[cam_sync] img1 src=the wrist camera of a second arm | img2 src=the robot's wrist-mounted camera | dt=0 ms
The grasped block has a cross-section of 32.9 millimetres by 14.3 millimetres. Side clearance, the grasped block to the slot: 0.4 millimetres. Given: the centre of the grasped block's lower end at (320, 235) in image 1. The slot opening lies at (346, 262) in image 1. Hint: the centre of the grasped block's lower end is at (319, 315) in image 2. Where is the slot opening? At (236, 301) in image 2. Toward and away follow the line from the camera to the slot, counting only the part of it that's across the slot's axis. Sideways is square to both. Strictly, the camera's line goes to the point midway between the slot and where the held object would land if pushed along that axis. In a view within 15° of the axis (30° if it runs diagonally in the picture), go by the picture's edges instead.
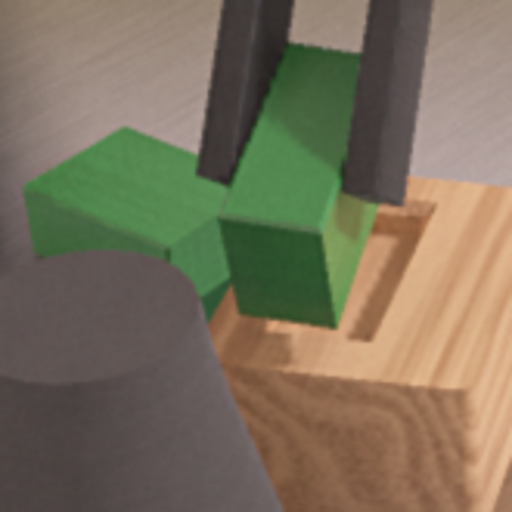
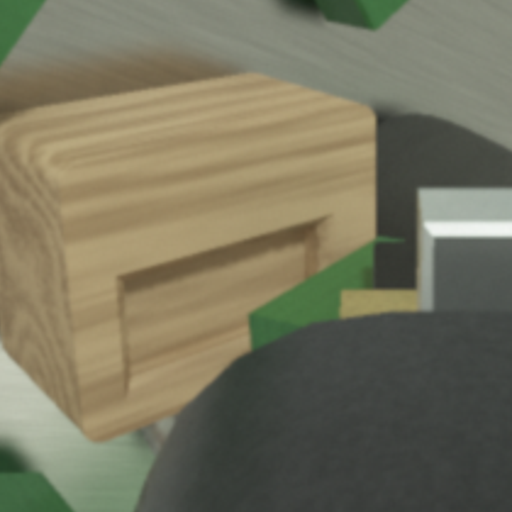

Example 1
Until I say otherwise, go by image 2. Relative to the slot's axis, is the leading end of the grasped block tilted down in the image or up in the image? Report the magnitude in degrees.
15° down
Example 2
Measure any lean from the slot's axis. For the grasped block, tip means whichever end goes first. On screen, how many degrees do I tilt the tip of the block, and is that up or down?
15°, up
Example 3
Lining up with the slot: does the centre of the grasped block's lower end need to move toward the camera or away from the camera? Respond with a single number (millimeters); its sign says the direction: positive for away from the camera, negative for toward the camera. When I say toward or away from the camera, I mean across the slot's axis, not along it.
-6.4
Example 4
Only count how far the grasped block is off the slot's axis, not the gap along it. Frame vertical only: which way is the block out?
Toward the top
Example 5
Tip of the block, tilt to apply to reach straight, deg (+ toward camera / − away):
-11°
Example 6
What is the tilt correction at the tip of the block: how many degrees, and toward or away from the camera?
11° away from the camera
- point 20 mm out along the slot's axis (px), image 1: (338, 155)
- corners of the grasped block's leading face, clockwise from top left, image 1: (306, 148), (391, 161), (334, 328), (244, 314)
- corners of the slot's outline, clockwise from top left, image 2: (129, 285), (324, 228), (326, 313), (137, 382)
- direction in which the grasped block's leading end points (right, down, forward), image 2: [-0.85, -0.09, 0.52]
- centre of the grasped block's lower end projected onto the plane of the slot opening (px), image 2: (279, 292)
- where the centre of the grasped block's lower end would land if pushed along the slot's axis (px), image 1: (324, 291)
